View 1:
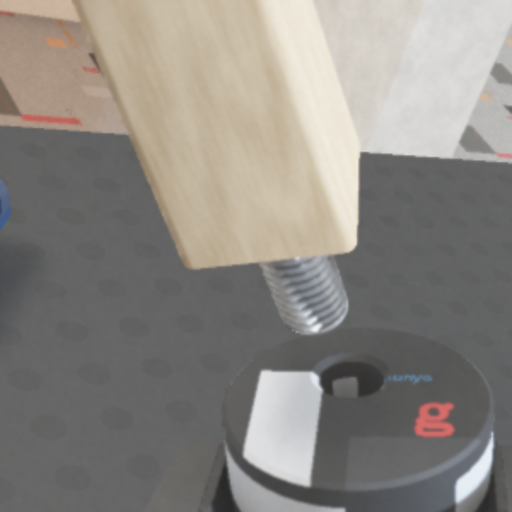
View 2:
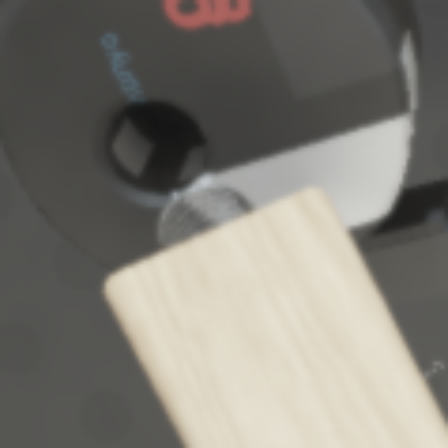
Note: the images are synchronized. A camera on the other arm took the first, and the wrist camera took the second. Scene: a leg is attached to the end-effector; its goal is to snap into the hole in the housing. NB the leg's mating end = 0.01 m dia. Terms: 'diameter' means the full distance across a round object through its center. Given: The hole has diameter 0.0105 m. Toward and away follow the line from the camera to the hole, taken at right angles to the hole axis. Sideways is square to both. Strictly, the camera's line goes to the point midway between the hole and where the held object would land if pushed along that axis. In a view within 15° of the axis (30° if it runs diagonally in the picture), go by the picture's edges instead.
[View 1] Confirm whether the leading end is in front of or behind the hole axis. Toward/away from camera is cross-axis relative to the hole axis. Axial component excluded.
in front
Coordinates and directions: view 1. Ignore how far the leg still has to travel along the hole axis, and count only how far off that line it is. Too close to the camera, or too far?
Too close.
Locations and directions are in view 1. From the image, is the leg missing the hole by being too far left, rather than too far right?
Yes
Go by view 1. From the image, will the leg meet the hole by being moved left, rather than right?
No
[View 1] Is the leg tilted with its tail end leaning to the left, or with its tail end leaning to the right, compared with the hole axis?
left
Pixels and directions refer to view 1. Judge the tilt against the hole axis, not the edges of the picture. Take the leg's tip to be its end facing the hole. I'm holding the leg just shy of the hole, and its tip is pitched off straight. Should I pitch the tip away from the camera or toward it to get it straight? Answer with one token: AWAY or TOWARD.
TOWARD
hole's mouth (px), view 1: (351, 374)
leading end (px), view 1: (316, 311)
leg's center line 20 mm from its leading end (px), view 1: (278, 209)
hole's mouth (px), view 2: (154, 151)
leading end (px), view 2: (208, 227)
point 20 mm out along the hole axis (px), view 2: (123, 225)
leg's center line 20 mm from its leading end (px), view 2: (255, 318)
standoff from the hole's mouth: 16 mm
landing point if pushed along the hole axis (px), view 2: (227, 169)
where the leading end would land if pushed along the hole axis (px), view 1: (321, 397)
